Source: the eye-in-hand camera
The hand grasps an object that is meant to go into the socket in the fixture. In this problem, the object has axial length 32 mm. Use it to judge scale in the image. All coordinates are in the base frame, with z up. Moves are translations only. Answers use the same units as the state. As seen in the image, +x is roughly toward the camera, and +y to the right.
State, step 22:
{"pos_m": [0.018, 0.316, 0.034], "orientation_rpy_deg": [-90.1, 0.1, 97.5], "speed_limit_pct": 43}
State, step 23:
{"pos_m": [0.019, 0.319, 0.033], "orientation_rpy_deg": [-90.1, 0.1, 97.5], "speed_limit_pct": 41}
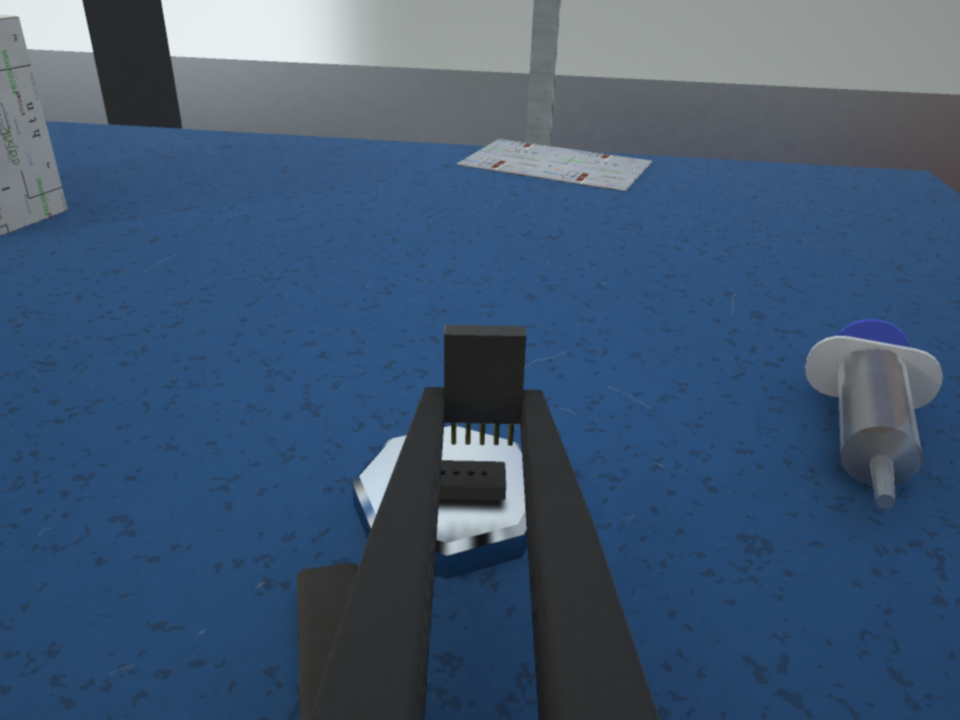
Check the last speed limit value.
41%
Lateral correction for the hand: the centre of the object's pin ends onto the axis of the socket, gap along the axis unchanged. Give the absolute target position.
[0.020, 0.313, 0.033]
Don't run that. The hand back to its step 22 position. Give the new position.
[0.018, 0.316, 0.034]
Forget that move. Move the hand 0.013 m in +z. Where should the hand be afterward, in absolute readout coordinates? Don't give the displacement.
[0.019, 0.319, 0.046]
